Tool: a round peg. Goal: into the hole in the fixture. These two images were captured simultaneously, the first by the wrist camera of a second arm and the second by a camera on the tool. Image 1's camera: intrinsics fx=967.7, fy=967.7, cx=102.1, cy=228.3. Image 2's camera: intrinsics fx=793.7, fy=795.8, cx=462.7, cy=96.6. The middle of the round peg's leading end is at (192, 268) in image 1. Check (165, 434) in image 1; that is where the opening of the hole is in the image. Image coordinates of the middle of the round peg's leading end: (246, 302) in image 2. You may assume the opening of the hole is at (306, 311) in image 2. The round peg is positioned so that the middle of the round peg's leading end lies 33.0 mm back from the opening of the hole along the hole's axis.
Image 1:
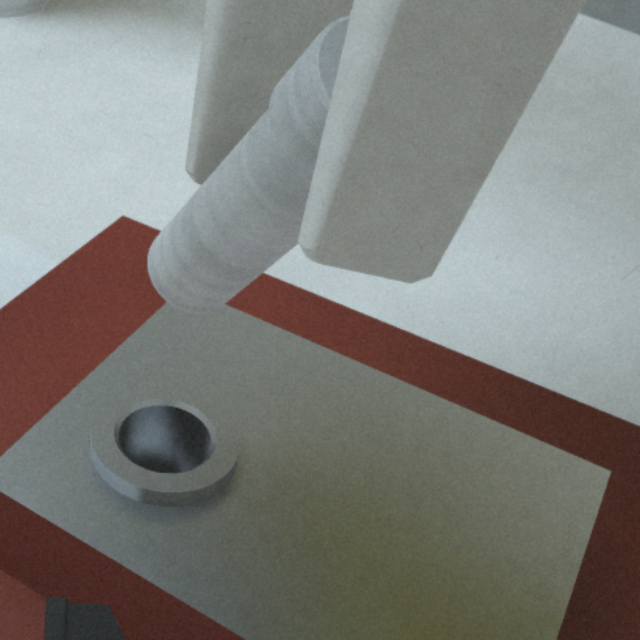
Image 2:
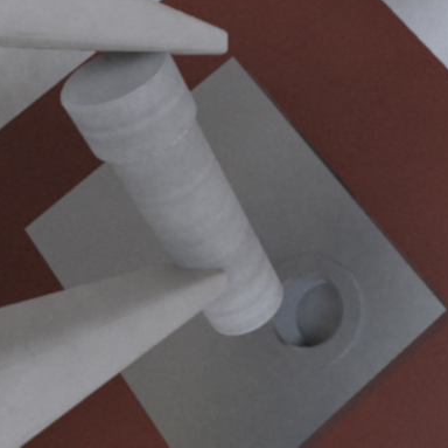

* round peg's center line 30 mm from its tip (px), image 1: (286, 177)
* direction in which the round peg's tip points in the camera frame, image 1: [-0.29, 0.39, 0.87]
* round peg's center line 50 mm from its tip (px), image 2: (119, 82)
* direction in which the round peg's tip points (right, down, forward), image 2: [0.20, 0.78, 0.59]
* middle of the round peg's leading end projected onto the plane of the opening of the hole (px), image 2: (300, 312)
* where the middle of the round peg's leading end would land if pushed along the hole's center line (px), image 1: (172, 432)

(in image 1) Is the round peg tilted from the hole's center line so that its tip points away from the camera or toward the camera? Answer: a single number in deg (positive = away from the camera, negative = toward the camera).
+30

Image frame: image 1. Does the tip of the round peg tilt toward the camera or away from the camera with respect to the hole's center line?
away

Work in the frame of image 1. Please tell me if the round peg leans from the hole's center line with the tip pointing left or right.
left

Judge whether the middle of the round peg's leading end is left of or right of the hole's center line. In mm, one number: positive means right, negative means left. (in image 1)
+1.1

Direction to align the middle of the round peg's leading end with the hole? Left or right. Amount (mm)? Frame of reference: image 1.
left, 1.1 mm

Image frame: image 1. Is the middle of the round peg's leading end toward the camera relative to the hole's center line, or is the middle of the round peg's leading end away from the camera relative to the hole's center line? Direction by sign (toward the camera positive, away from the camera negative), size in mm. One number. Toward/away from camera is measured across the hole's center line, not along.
-0.6

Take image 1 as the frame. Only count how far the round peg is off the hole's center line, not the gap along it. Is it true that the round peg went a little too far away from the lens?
Yes

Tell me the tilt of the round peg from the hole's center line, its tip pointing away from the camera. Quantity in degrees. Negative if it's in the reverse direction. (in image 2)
-14

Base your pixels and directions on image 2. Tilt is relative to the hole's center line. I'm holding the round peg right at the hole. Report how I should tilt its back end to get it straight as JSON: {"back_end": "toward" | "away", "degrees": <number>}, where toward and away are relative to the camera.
{"back_end": "toward", "degrees": 14}
